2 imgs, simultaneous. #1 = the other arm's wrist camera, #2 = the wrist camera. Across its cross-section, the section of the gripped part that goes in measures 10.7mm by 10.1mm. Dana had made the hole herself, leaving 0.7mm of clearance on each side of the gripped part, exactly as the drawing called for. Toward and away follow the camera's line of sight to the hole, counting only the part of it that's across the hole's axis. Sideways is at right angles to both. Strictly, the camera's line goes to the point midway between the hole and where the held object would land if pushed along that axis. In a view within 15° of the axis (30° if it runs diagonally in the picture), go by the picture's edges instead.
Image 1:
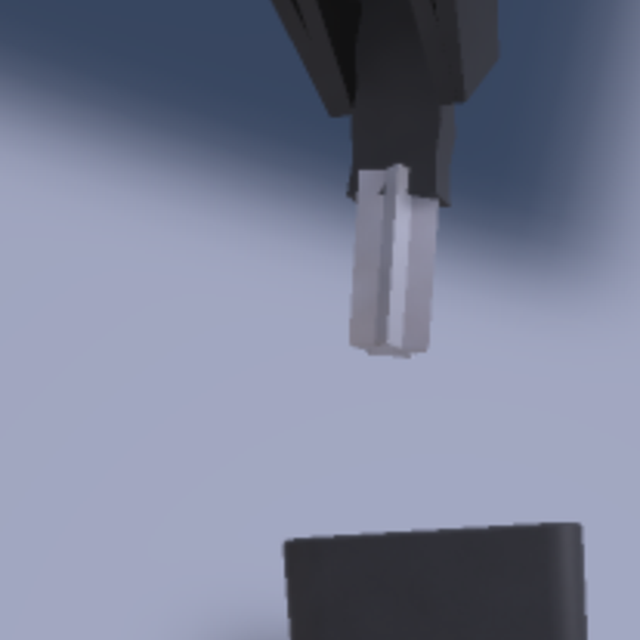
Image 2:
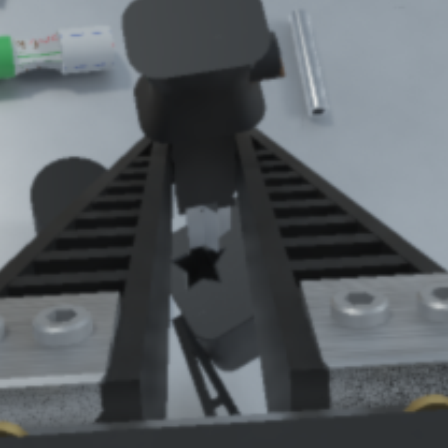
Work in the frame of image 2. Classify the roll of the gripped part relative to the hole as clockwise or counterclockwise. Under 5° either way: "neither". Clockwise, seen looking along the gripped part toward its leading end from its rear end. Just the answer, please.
Clockwise

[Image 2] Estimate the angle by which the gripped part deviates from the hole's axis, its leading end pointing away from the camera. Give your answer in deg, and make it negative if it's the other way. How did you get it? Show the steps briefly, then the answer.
Leading end at (206, 233)
50 mm back along its center line: (201, 127)
If it were straight, that would be at (172, 149)
The difference has a component of 9.7 px away from the camera
At about 4.91 px/mm, that's 9.7 / 4.91 = 2.0 mm
Its rear end leans asin(2.0 / 50) = 2° that way, so its leading end points towards the camera
Answer: -2

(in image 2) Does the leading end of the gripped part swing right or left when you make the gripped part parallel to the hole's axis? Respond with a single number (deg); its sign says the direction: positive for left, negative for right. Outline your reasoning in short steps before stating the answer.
Leading end at (206, 233)
50 mm back along its center line: (201, 127)
If it were straight, that would be at (172, 149)
The difference has a component of 34.6 px right
At about 5.44 px/mm, that's 34.6 / 5.44 = 6.4 mm
Its rear end leans asin(6.4 / 50) = 7° that way, so its leading end points left
Answer: -7

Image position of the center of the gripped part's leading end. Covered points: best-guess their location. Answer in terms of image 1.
(389, 351)

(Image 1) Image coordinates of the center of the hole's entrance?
(368, 539)

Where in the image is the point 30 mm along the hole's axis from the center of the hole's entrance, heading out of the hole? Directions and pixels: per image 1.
(353, 314)

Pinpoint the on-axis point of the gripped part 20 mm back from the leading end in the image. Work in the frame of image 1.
(399, 195)

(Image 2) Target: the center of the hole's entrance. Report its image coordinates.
(199, 263)

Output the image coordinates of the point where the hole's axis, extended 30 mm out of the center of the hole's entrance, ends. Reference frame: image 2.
(181, 227)

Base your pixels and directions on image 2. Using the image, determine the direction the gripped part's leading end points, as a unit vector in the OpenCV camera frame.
[0.00, 0.44, 0.90]

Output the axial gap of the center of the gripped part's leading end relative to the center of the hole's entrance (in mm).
24.5

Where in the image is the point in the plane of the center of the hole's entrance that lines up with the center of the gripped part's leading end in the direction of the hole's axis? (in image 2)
(218, 262)

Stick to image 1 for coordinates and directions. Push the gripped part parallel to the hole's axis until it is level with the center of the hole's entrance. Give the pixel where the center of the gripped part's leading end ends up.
(400, 536)

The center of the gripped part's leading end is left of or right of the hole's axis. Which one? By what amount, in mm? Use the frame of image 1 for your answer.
4.4 mm right

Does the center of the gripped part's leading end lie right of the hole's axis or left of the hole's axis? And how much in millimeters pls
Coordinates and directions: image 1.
4.4 mm right
